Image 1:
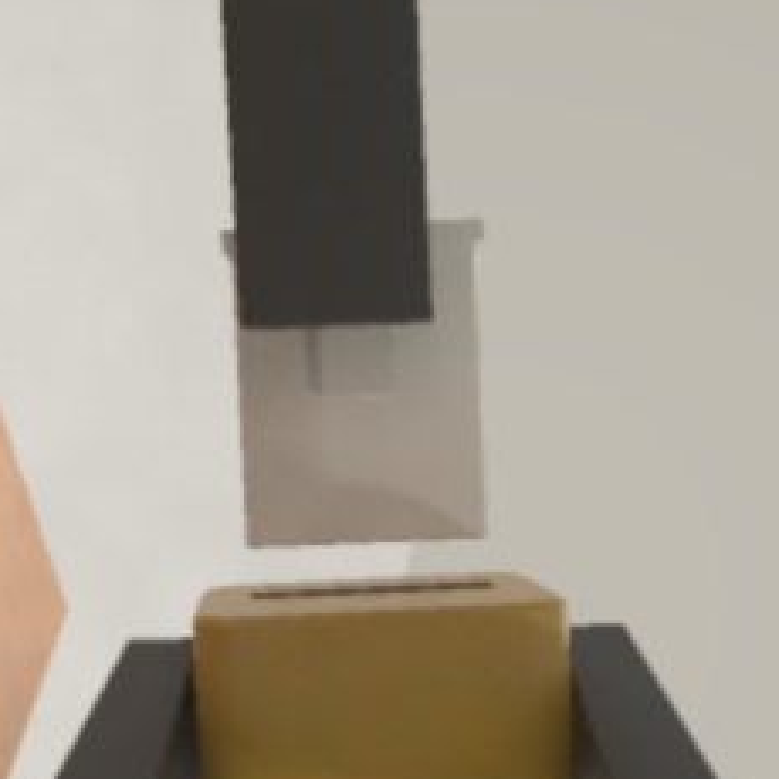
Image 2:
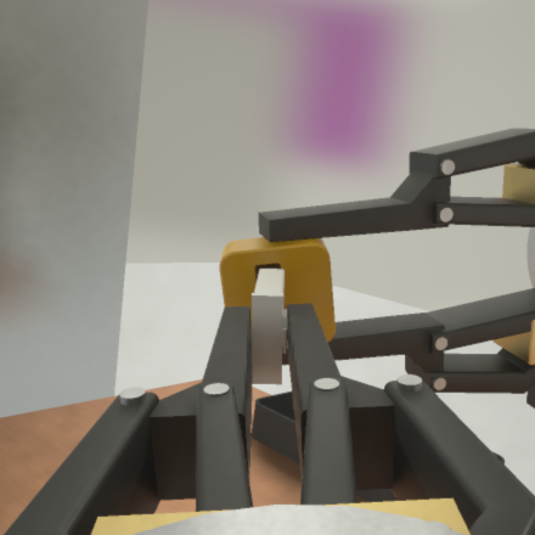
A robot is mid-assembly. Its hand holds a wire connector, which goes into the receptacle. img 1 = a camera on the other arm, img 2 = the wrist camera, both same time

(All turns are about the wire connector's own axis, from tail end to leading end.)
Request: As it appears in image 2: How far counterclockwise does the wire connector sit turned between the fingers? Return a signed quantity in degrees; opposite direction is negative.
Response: -3
